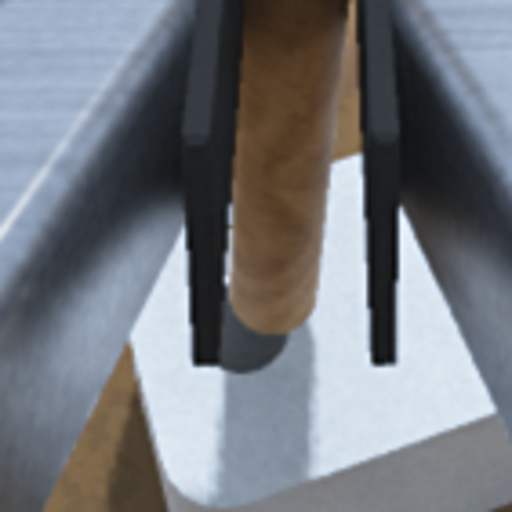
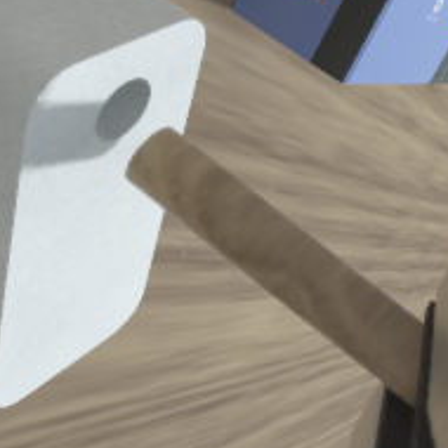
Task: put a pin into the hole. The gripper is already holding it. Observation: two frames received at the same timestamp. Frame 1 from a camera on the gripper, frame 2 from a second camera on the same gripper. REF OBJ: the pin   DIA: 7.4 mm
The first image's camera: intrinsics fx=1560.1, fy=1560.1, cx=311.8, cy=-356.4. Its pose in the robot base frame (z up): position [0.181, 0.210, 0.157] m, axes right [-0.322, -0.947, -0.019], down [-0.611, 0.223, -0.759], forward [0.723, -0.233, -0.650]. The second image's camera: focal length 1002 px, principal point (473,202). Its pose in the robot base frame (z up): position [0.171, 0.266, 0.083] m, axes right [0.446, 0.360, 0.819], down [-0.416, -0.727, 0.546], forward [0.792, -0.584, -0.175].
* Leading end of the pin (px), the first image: (273,291)
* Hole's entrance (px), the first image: (243,325)
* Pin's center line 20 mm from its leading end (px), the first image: (284,150)
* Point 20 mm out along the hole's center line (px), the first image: (230,200)
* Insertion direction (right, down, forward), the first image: [0.02, 0.76, 0.65]
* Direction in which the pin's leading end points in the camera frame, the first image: [-0.05, 0.78, 0.62]
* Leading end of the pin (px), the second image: (150,154)
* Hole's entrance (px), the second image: (123,110)
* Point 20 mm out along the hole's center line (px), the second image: (271,213)
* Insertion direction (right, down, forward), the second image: [-0.82, -0.55, 0.18]
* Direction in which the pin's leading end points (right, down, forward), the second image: [-0.79, -0.60, 0.12]
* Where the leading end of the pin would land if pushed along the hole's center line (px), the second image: (117,131)
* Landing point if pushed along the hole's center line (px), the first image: (275,318)

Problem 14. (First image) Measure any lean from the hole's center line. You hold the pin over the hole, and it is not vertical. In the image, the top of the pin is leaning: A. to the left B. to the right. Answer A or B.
B

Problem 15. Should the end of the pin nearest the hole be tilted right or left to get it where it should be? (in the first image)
right

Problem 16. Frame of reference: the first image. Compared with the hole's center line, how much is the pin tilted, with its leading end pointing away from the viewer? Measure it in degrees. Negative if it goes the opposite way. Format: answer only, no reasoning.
-1.6

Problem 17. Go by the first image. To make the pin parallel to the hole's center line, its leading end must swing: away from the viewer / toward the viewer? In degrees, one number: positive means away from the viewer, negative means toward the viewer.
1.6

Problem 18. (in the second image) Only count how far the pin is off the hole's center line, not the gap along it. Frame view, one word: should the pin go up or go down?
up

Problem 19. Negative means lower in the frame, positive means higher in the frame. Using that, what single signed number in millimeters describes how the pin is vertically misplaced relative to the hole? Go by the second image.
-2 mm
